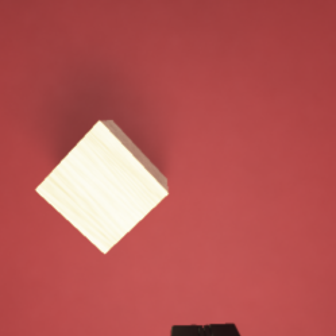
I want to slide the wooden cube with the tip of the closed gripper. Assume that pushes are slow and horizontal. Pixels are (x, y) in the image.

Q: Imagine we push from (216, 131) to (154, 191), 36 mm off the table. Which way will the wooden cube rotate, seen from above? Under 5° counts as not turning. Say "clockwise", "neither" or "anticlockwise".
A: clockwise
